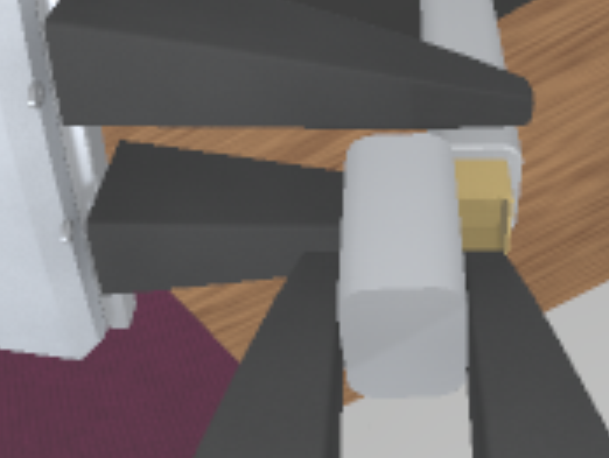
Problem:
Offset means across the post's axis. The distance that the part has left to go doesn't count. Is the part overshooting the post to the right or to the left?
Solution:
left
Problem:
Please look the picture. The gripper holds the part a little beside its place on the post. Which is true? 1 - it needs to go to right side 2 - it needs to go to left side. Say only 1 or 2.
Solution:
1
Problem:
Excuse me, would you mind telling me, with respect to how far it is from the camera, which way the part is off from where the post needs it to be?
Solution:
Too near the camera
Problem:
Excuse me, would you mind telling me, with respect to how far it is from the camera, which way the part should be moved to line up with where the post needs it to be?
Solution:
Farther from the camera
